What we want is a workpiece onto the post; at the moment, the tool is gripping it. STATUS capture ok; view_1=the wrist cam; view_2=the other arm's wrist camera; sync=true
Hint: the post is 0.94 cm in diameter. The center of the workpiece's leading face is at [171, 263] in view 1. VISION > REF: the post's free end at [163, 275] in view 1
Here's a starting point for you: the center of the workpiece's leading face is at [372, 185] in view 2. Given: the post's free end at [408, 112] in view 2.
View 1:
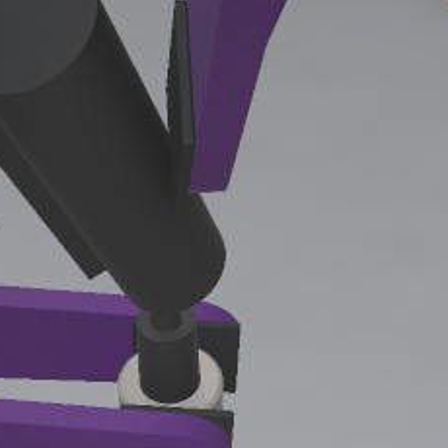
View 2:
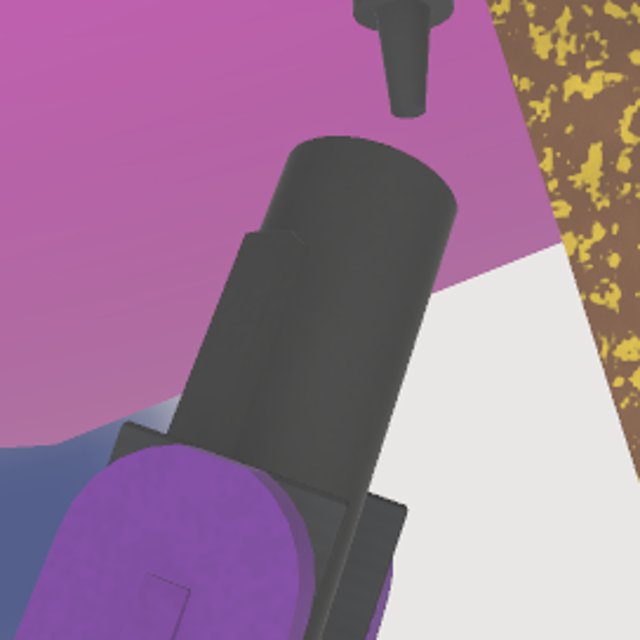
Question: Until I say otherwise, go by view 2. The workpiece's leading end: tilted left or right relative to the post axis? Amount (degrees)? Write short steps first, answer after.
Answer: Leading end at [372, 185]
20 mm back along its center line: [295, 400]
If it were straight, that would be at [381, 425]
The difference has a component of 82.9 px left
At about 12.85 px/mm, that's 82.9 / 12.85 = 6.5 mm
Its rear end leans asin(6.5 / 20) = 19° that way, so its leading end points right
Final answer: 19 deg right
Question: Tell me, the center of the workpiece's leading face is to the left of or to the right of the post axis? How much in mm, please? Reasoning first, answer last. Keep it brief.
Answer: Leading end at [372, 185], post at [408, 112]
Gap along the axis ≈ 5.7 mm
Pushed straight on, it lands at [369, 121]
Its miss has a component of 39.2 px left
Scale that way ≈ 12.04 px/mm
Offset = 39.2 / 12.04 = 3.3 mm
Final answer: 3.3 mm left
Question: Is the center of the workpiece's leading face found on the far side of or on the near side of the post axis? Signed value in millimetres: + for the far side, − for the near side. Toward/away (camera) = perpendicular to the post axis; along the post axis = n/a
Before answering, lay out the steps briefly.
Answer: View 2: leading end at [372, 185], post at [408, 112]
View 1: leading end at [171, 263], post at [163, 275]
Let g be the gap along the axis, d the offset away from view 2's camera, and s the offset to the right in view 2
s ≈ -3.3 mm
In view 2 it looks 5.9 mm out along the axis: 0.93 g + 0.37 d + 0.01 s = 5.9
In view 1 it looks 1.2 mm across the axis (right is positive): 0.99 d + 0.15 s = 1.2
Solving: g = 5.7 mm, d = 1.7 mm
Final answer: 1.7
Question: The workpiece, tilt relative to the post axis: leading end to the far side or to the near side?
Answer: far side
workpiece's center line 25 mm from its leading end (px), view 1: [112, 168]
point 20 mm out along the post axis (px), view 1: [156, 162]
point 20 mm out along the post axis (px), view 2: [419, 348]
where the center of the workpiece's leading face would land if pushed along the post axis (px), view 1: [173, 293]
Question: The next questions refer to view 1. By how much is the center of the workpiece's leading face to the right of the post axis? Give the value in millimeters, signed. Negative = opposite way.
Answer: 1.2
